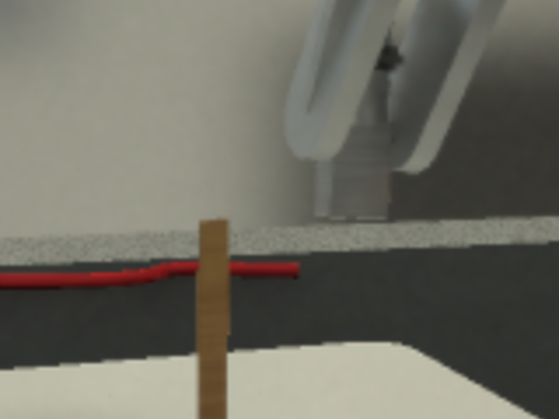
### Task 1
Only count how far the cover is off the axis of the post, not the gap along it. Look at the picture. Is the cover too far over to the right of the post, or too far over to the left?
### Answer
right
